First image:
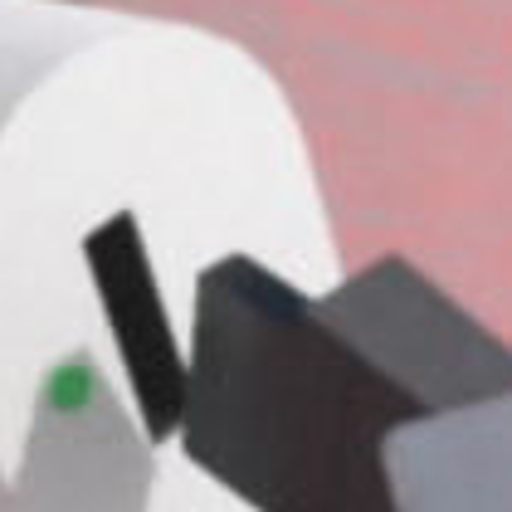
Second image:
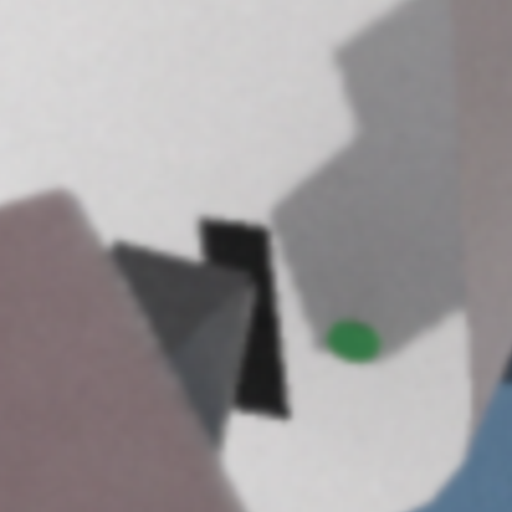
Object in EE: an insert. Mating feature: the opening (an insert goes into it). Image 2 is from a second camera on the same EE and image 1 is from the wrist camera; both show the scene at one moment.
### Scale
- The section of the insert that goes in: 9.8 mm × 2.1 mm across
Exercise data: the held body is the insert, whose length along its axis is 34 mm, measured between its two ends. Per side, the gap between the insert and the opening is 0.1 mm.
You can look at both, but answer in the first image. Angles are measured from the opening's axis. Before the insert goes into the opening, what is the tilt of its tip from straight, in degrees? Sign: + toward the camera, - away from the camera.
+15°
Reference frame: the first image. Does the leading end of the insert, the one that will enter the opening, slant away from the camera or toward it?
toward
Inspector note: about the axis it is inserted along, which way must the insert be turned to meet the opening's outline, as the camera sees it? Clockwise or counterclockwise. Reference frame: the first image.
counterclockwise
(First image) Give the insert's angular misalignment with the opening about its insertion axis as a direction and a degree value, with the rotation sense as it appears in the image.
clockwise 8 deg
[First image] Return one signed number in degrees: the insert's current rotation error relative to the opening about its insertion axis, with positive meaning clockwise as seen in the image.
8
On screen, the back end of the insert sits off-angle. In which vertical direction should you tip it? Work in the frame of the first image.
Up
